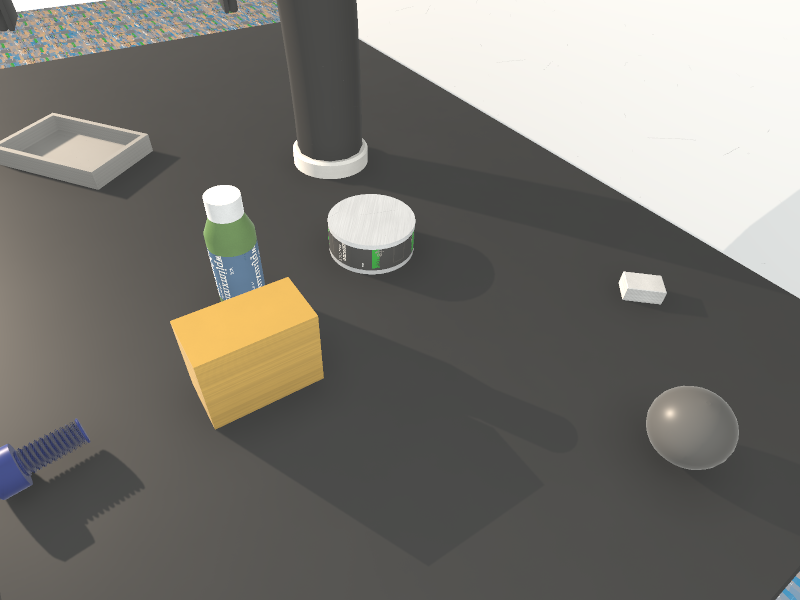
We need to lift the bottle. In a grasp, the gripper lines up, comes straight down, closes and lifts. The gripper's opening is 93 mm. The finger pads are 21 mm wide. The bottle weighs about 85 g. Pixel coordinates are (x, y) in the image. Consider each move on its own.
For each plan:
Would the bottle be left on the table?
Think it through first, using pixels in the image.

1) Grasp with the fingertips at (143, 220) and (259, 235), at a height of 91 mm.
Way in: clear.
The fingers overlap it by 20 mm from their tips.
They only catch its edge, so the first finger pushes it aside.
Answer: Yes.

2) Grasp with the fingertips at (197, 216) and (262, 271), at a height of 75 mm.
Way in: clear.
The fingers overlap it by 37 mm from their tips.
Width at the pads: 39 mm
Once gripped, the pads press on it head-on.
Weight: about 85 g
Center of mass: (235, 257), 7 mm horizontally from the middle of where it's gripped
The pads can hold that.
Answer: No.

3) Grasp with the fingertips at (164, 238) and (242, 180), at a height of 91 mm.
Way in: clear.
The fingers overlap it by 20 mm from their tips.
They meet a corner or a slope.
That's too steep for friction to hold.
Answer: Yes.

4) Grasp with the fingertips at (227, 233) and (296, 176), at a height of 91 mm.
Way in: clear.
The fingers overlap it by 20 mm from their tips.
They only catch its edge, so the first finger pushes it aside.
Answer: Yes.

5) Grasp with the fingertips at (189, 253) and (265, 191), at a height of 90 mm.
Way in: clear.
The fingers overlap it by 22 mm from their tips.
Width at the pads: 29 mm
Once gripped, the pads press on it about 25° from head-on.
Weight: about 85 g
Center of mass: (235, 257), 4 mm horizontally from the middle of where it's gripped
The pads can hold that.
Answer: No.
